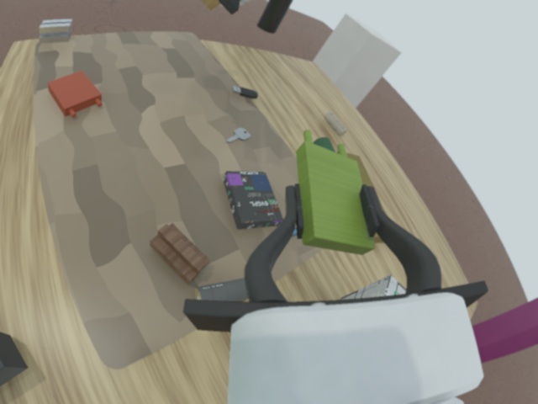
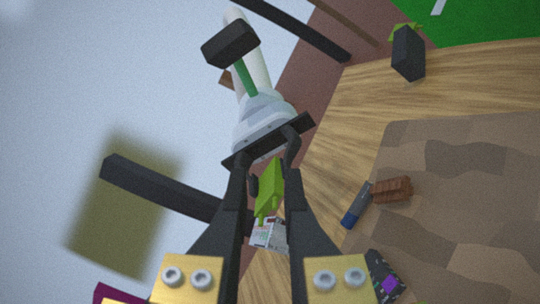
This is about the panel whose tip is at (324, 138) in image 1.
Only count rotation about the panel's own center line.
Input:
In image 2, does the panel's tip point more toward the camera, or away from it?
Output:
Toward
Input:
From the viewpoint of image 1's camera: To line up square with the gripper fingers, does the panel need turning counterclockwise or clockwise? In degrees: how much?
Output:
Counterclockwise, 26°
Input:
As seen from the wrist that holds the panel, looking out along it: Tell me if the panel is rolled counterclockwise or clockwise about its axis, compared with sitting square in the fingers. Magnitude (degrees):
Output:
Clockwise, 26°
